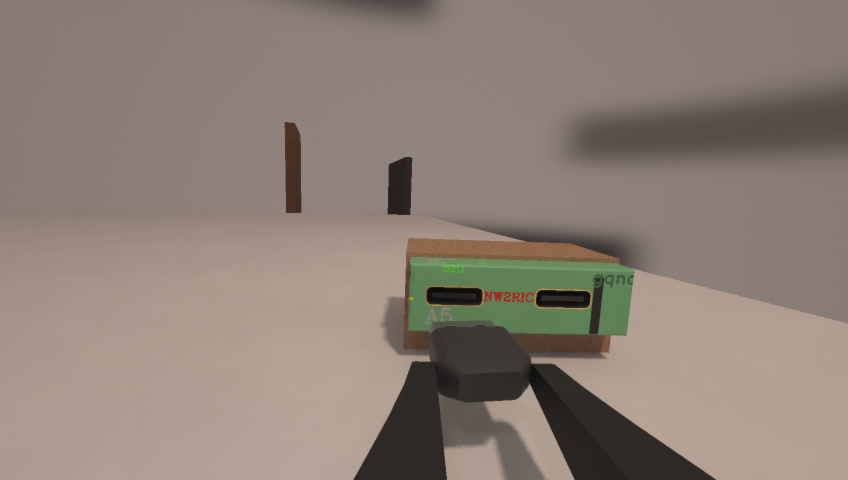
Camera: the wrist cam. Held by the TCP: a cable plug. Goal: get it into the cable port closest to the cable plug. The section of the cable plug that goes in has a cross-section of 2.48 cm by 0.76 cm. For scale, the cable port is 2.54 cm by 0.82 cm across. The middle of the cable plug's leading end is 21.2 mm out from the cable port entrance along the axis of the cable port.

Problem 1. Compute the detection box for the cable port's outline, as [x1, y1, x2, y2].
[426, 286, 483, 305]
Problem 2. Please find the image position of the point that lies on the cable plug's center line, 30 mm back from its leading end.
x=485, y=375
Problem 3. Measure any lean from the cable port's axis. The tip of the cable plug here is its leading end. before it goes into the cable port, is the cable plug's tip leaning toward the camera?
yes
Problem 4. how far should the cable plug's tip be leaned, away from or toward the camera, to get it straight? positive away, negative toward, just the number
+2°
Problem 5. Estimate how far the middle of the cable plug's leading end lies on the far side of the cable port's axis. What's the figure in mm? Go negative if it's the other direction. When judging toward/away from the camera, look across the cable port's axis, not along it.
5.9
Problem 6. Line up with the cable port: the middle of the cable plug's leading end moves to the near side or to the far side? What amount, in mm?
near side, 5.9 mm
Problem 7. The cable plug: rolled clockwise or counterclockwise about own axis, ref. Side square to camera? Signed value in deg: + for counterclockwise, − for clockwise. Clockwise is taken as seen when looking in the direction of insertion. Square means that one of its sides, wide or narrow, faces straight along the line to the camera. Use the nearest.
-28
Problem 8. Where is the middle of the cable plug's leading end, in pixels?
x=461, y=330
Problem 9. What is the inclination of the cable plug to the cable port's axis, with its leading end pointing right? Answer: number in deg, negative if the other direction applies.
-4
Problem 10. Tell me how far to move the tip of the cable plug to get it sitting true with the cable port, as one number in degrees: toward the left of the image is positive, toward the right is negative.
-4°
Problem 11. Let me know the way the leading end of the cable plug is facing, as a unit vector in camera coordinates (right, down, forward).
[-0.11, -0.12, 0.99]
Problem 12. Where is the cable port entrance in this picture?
x=454, y=296
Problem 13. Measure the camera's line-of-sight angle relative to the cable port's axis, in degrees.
20 degrees
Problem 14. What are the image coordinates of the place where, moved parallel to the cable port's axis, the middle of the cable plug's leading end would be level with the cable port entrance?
x=454, y=309
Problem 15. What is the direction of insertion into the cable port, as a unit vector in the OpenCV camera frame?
[-0.04, -0.12, 0.99]
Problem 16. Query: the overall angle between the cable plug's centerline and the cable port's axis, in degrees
4 degrees
